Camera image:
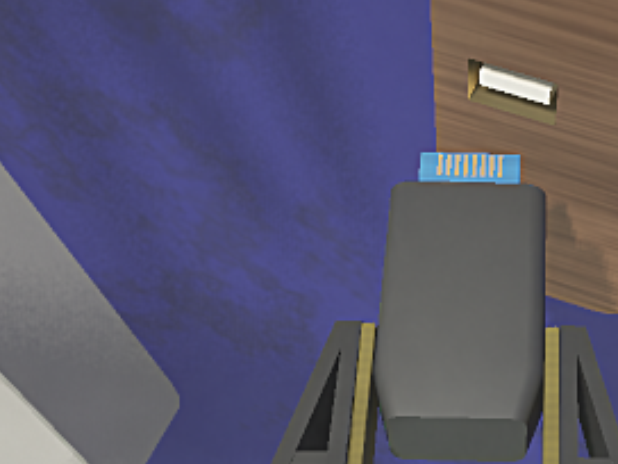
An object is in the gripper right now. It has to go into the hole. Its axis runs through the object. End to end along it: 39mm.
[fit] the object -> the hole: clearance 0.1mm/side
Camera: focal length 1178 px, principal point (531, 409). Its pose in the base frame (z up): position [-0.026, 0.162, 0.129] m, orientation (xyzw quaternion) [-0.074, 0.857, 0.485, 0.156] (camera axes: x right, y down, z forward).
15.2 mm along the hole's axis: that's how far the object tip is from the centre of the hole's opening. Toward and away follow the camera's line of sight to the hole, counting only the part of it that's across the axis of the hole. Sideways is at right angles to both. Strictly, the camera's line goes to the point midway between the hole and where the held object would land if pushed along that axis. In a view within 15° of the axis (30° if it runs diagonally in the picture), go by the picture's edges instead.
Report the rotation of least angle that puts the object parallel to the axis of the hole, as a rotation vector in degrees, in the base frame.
[0, 19, 0]
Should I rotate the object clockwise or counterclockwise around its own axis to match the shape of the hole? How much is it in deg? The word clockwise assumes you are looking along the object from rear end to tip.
clockwise, 1°
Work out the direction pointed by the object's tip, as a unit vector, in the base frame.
[0.33, -0.01, -0.94]
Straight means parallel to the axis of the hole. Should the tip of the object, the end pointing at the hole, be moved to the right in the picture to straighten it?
Yes
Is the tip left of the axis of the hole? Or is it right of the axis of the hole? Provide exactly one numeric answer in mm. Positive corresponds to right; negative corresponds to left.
0
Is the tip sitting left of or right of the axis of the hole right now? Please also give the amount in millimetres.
0 mm
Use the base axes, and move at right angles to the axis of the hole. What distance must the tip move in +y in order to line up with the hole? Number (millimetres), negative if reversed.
0
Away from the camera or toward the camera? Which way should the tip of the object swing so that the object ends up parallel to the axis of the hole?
toward
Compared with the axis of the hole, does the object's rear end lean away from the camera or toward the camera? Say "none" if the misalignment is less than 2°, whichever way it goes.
toward
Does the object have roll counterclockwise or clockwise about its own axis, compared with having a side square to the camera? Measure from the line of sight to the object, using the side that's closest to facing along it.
counterclockwise
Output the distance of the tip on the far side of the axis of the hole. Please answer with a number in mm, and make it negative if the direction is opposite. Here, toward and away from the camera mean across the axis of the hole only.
0
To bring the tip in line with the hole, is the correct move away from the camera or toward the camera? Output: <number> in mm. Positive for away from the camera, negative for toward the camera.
0
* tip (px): (471, 172)
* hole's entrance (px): (512, 92)
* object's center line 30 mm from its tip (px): (461, 368)
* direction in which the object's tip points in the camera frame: [0.01, -0.86, 0.51]
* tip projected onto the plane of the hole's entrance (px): (512, 92)
